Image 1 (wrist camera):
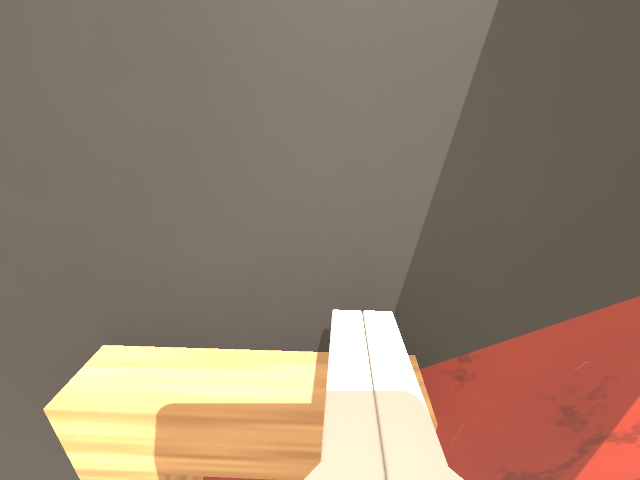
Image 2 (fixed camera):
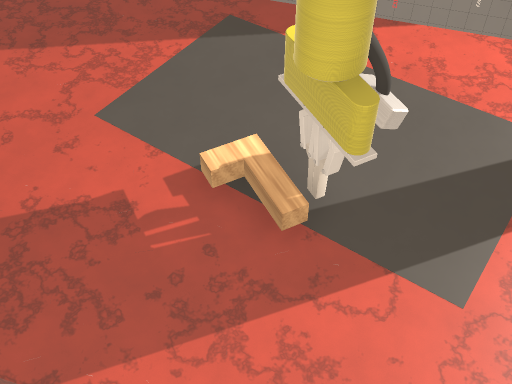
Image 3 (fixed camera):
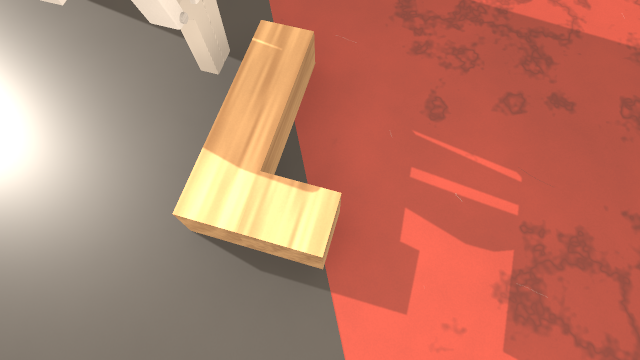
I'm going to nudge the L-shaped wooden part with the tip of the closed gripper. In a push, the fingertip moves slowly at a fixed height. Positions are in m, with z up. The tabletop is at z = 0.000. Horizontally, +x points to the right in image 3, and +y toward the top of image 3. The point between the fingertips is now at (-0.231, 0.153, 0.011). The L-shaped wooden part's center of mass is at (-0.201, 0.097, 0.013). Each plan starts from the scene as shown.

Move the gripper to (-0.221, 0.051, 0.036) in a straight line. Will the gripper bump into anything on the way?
Yes

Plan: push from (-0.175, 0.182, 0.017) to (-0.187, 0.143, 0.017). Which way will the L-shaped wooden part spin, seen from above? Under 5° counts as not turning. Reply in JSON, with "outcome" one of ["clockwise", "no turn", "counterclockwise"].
{"outcome": "no turn"}

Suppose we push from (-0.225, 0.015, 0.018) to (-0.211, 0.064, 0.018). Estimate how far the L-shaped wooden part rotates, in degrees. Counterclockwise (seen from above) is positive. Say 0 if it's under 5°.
0

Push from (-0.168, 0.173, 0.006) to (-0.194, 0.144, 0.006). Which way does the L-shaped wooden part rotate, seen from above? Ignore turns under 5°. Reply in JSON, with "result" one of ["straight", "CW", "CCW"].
{"result": "CCW"}

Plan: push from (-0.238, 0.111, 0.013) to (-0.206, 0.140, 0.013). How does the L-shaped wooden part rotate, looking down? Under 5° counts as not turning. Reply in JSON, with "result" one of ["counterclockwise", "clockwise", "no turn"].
{"result": "clockwise"}
